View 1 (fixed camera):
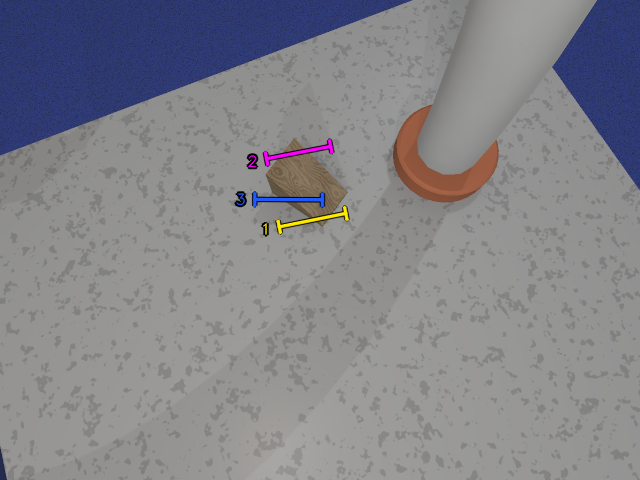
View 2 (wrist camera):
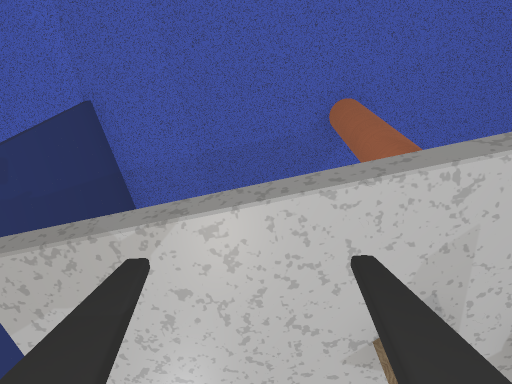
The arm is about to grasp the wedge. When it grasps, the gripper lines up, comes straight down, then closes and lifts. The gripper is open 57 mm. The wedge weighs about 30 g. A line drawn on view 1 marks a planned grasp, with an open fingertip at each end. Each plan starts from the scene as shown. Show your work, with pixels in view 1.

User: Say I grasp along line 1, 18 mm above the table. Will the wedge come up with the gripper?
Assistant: Open fingertips: (279, 226) and (345, 213)
Way in: clear.
Between the pads: nothing. They close 11 mm short of it.
Answer: No.

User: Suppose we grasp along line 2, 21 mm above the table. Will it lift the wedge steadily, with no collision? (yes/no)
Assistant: Open fingertips: (266, 158) and (330, 146)
Way in: clear.
The fingers overlap it by 20 mm from their tips.
They meet a corner or a slope.
That's too steep for friction to hold.
Answer: no
